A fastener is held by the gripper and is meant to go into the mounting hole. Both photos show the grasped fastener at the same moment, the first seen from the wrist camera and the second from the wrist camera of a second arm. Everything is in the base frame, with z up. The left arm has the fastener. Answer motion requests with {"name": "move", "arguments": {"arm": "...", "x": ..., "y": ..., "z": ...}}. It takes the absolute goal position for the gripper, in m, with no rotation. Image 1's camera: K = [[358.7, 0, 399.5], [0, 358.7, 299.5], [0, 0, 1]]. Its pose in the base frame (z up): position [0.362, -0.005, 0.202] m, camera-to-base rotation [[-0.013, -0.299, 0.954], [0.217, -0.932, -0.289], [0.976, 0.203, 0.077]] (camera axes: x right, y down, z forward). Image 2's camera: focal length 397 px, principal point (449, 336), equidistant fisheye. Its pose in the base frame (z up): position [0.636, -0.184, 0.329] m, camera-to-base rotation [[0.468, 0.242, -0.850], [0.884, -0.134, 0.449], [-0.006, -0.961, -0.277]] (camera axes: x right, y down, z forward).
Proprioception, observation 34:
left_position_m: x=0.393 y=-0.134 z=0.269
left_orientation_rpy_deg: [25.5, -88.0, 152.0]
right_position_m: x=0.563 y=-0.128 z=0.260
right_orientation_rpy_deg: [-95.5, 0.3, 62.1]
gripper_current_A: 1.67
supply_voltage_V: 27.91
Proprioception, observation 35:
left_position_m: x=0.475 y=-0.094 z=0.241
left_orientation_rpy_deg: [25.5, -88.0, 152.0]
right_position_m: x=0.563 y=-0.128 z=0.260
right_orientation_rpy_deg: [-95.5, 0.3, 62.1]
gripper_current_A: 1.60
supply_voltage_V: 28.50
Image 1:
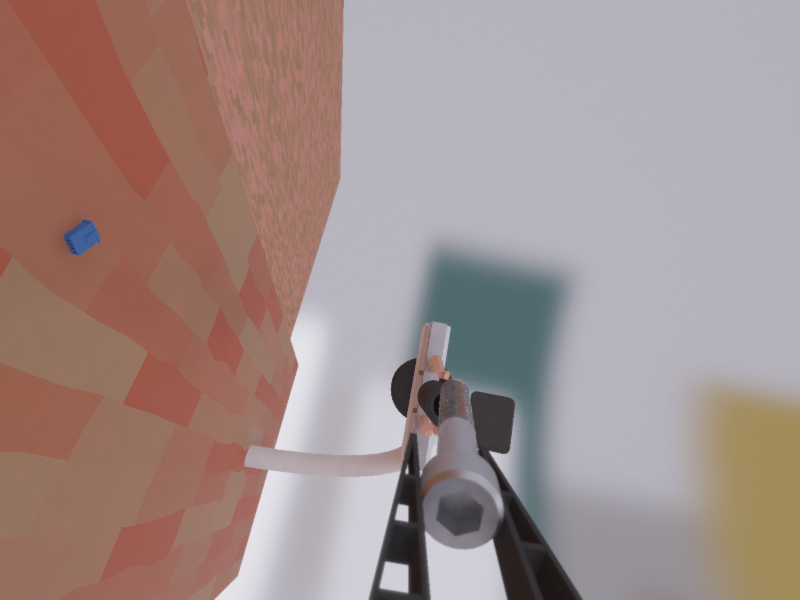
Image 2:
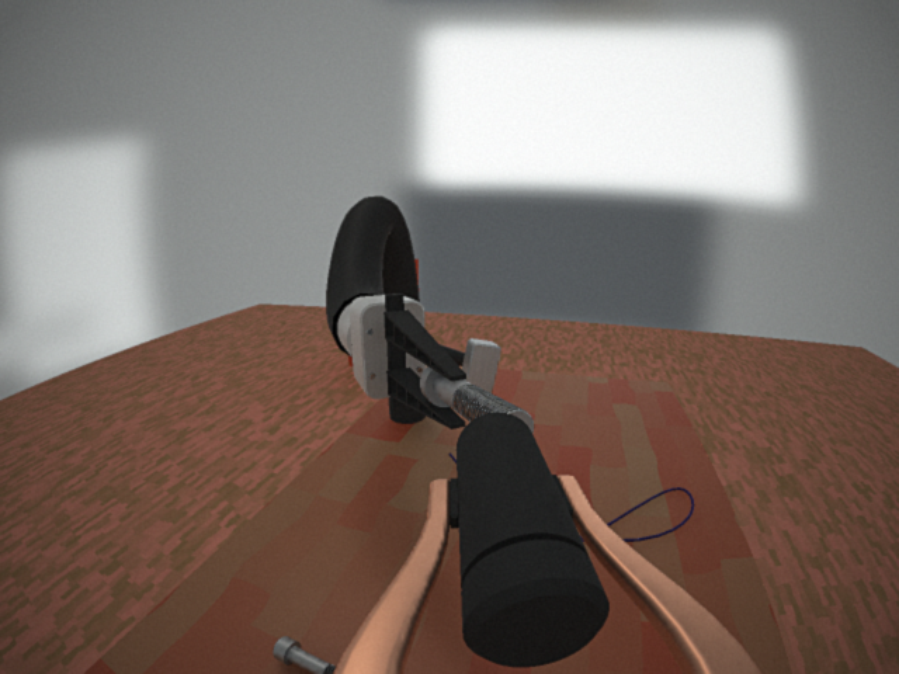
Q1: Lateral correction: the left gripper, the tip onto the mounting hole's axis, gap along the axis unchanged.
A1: {"name": "move", "arguments": {"arm": "left", "x": 0.471, "y": -0.102, "z": 0.241}}
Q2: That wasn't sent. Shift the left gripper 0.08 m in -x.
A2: {"name": "move", "arguments": {"arm": "left", "x": 0.395, "y": -0.094, "z": 0.241}}
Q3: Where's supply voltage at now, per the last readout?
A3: 28.50 V
